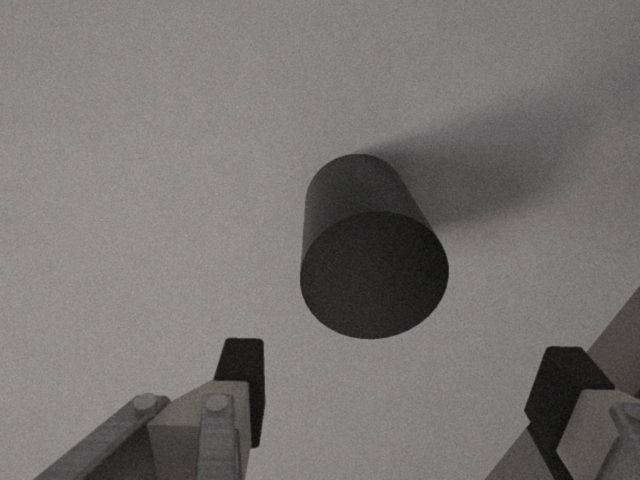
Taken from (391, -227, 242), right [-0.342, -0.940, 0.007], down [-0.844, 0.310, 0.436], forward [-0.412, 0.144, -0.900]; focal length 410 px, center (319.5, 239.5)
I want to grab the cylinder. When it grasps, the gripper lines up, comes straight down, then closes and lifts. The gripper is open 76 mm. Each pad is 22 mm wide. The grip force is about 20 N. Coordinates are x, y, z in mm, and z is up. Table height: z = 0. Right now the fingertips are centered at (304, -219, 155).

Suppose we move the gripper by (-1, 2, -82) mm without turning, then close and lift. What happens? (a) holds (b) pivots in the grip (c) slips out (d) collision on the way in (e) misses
a

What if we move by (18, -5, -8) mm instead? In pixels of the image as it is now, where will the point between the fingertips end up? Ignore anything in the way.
(396, 305)

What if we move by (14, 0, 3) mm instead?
(388, 348)

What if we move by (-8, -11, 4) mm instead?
(449, 398)

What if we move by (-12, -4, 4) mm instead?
(427, 414)

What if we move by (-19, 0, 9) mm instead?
(422, 445)
